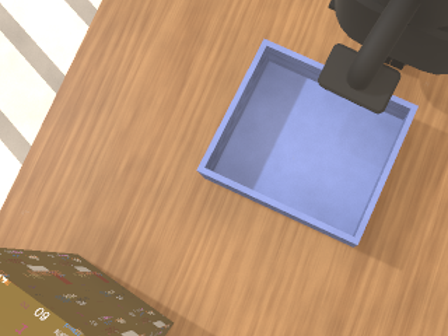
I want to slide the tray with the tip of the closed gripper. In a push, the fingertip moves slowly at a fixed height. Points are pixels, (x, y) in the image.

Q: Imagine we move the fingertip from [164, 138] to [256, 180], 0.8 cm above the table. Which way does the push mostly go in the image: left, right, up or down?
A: right

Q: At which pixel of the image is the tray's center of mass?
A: [308, 145]

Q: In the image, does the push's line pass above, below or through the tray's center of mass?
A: Below it

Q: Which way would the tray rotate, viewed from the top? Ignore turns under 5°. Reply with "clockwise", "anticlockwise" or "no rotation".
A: anticlockwise
